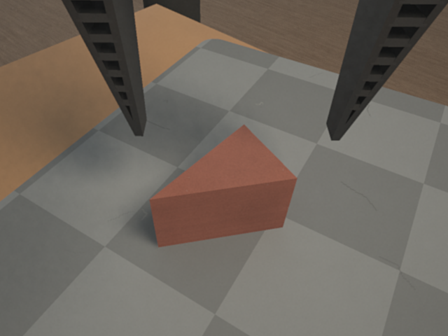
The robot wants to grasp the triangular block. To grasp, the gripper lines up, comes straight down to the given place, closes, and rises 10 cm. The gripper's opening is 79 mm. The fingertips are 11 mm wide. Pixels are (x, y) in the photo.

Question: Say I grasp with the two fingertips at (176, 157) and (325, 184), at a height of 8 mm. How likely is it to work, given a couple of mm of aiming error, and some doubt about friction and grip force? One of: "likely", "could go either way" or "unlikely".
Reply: could go either way
